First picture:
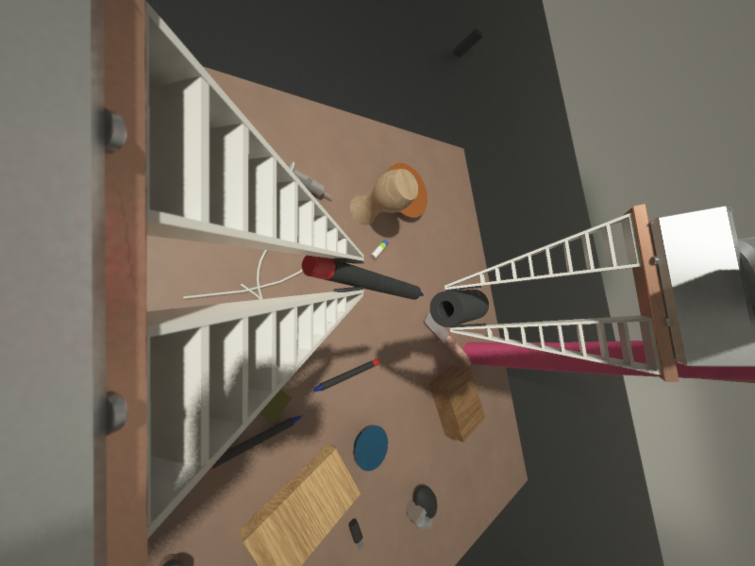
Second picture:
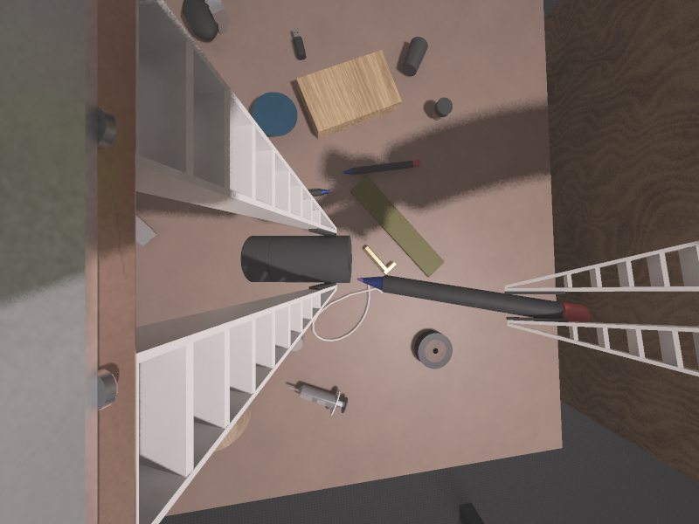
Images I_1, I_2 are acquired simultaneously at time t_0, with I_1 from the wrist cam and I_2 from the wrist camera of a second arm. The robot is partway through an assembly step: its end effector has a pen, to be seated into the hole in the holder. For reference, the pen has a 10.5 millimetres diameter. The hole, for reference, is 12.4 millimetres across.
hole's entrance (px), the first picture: x=445, y=309
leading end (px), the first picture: x=423, y=295
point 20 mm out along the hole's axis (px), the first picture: x=432, y=311
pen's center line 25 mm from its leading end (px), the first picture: x=409, y=291
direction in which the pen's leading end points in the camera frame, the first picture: [0.54, 0.15, 0.83]
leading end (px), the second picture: x=356, y=279
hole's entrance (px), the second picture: x=349, y=259
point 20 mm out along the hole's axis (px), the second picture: x=385, y=259
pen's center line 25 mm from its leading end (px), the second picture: x=397, y=285
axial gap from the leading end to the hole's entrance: 3 mm
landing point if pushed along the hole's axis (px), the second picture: x=352, y=279
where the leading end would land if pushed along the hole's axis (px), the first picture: x=425, y=294

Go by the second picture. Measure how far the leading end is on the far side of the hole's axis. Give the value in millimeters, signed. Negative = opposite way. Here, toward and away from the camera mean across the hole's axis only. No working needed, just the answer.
16

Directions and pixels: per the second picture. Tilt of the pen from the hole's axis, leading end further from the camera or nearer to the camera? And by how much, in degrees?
7 deg further

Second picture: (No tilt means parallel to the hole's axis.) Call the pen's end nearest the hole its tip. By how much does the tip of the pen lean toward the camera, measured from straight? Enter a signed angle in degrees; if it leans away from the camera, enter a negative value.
-7°

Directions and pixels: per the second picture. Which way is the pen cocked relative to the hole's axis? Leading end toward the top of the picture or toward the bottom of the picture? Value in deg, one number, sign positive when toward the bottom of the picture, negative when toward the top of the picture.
-8

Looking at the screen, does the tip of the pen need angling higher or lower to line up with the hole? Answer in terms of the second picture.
Lower

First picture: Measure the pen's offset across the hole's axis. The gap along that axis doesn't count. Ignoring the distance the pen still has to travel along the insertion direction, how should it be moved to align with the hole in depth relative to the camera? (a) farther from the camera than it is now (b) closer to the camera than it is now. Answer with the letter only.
b

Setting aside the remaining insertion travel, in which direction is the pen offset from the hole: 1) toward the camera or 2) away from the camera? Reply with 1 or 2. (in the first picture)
2
